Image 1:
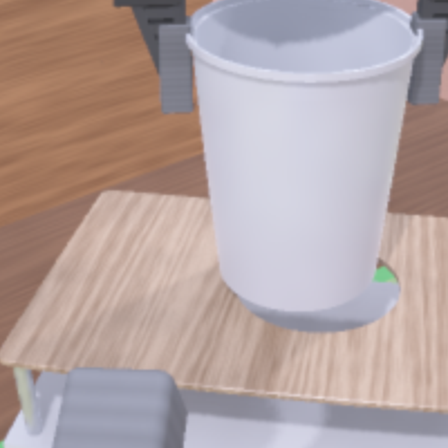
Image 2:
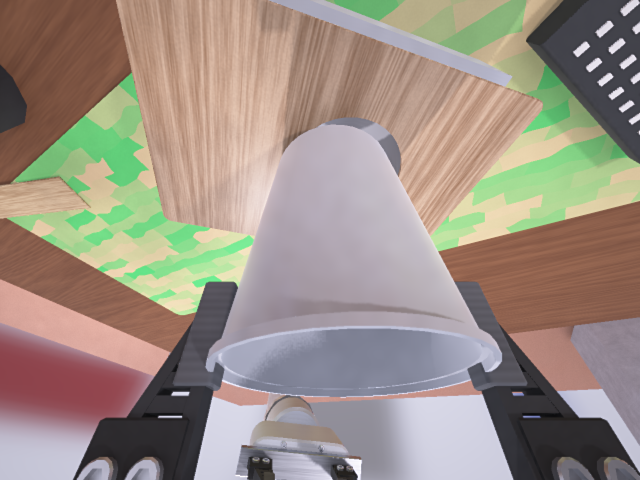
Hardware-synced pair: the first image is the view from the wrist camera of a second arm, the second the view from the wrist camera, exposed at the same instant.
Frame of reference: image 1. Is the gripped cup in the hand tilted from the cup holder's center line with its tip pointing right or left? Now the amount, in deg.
0 degrees
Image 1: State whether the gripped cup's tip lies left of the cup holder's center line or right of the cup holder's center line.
left
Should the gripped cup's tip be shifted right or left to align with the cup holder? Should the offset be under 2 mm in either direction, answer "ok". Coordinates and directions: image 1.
right
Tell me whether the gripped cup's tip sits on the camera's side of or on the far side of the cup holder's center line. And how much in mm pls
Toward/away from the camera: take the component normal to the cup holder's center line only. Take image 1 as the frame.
far side, 1.0 mm
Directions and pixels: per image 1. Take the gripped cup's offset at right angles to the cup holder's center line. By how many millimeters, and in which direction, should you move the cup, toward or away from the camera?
1.0 mm toward the camera
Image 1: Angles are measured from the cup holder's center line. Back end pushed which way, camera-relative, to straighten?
Away from the camera.
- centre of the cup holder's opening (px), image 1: [318, 284]
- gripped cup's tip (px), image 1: [297, 263]
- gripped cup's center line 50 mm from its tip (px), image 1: [301, 112]
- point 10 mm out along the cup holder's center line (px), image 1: [319, 255]
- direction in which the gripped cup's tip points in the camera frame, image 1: [-0.07, 0.86, 0.51]
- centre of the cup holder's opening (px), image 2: [345, 173]
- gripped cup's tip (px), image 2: [332, 178]
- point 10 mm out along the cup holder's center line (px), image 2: [347, 186]
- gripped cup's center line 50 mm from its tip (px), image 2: [340, 280]
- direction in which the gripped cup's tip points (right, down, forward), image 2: [0.00, -0.75, 0.66]
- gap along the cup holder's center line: 6.6 mm
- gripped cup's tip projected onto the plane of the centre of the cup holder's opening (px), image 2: [331, 170]
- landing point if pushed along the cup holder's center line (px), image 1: [297, 281]
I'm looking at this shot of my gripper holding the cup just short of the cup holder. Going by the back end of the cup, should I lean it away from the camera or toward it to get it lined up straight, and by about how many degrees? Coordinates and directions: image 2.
Toward the camera, 3°
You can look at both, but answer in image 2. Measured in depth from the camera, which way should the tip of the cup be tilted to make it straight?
Away from the camera
